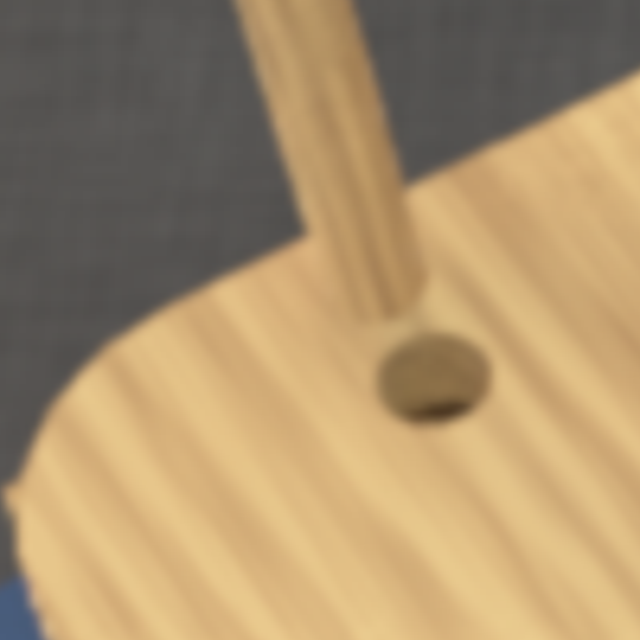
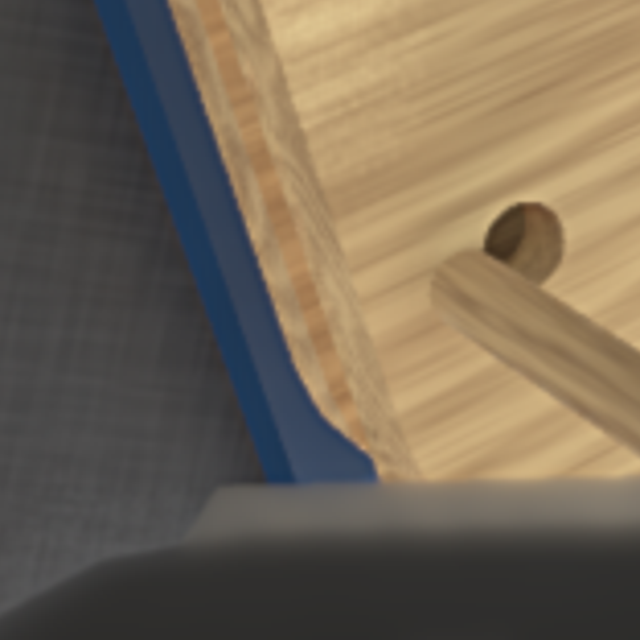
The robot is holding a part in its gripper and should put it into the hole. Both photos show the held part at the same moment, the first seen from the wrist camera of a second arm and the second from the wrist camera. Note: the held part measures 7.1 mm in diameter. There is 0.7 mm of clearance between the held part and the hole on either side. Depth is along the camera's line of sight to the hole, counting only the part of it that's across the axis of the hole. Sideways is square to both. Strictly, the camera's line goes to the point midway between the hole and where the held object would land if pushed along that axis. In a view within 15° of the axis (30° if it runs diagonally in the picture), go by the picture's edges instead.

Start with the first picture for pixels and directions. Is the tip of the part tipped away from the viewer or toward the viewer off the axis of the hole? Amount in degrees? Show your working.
If it were straight, the part would be seen about 40° from end-on
It's seen about 40° from end-on
Its tail end leans 40 - 40 = 0°
Final answer: 0°
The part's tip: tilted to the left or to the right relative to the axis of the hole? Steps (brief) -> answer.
Tip at (378, 285)
20 mm back along its center line: (323, 99)
If it were straight, that would be at (340, 94)
The difference has a component of 17.8 px to the left
At about 15.0 px/mm, that's 17.8 / 15.0 = 1.2 mm
Its tail end leans asin(1.2 / 20) = 3° that way, so its tip points to the right
Final answer: right
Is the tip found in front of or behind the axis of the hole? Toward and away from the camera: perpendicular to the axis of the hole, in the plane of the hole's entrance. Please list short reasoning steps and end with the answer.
The first picture: tip at (378, 285), hole at (433, 378)
The second picture: tip at (465, 288), hole at (524, 247)
Let g be the gap along the axis, d the offset away from the first picture's camera, and s the offset to the right in the first picture
s ≈ -2.6 mm
In the first picture it looks 7.2 mm out along the axis: 0.63 g + 0.77 d = 7.2
In the second picture it looks -3.0 mm out along the axis: 0.52 g - 0.76 d - 0.39 s = -3.0
Solving: g = 2.7 mm, d = 7.1 mm
Final answer: behind
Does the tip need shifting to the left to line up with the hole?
no
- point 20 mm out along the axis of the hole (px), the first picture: (398, 191)
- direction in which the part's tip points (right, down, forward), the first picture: [0.13, 0.66, 0.74]
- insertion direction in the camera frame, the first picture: [0.07, 0.68, 0.73]
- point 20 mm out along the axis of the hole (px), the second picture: (635, 301)
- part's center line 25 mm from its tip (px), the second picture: (606, 381)
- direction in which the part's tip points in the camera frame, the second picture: [-0.55, -0.31, 0.78]
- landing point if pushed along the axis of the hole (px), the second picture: (452, 280)
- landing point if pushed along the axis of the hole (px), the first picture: (382, 308)
